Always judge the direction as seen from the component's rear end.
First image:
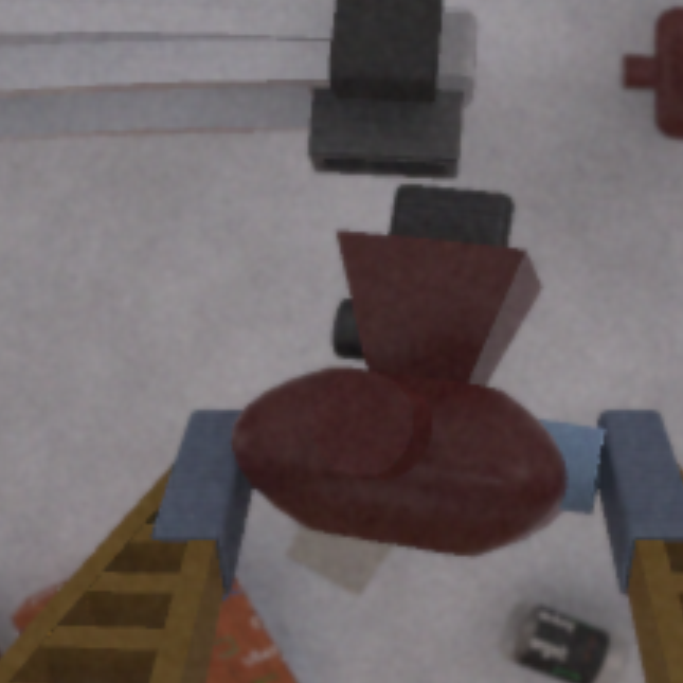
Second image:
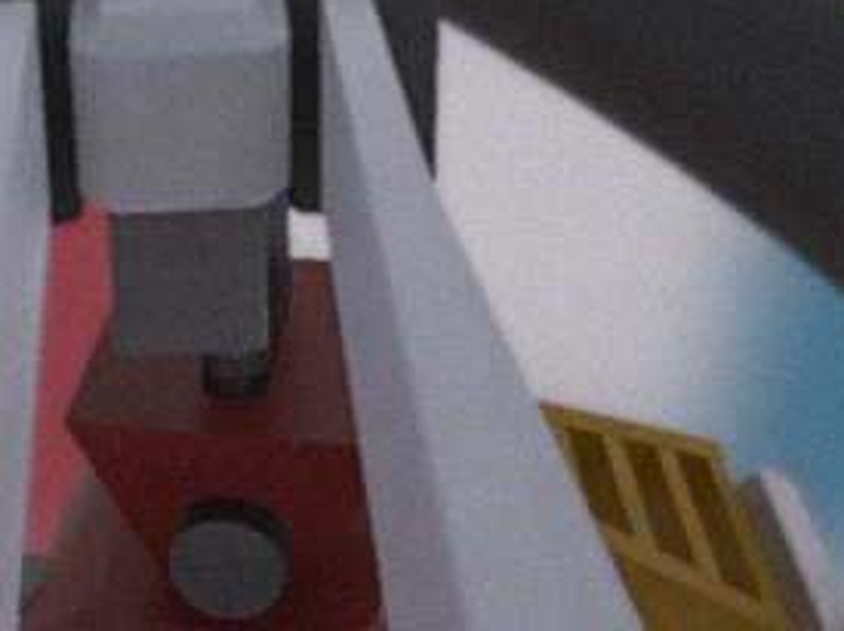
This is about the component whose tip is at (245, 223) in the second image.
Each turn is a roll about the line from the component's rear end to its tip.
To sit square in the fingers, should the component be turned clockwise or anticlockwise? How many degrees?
11.5° clockwise

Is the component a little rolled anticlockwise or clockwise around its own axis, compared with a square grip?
anticlockwise
